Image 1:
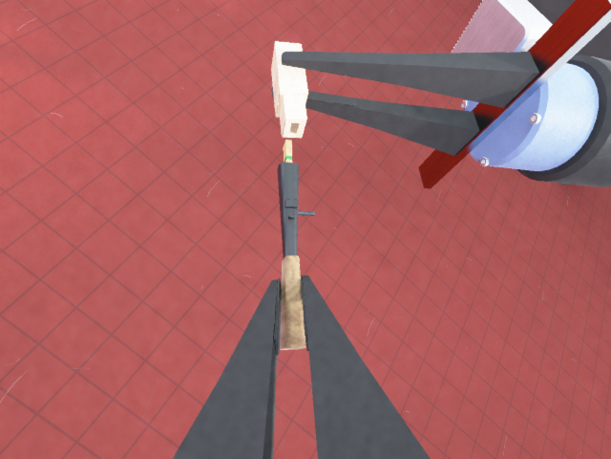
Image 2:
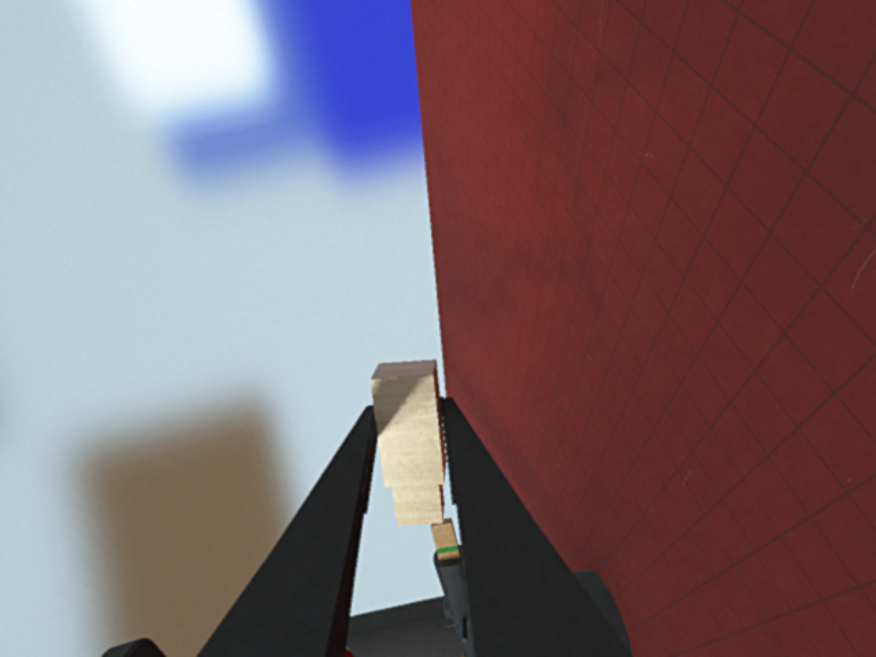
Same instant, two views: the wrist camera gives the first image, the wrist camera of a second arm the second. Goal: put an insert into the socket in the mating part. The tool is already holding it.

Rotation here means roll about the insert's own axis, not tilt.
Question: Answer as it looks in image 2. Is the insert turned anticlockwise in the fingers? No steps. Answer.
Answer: yes
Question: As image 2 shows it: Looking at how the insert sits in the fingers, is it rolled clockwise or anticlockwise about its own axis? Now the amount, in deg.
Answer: 16° anticlockwise
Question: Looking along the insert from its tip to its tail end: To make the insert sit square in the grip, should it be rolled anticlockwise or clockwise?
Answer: clockwise
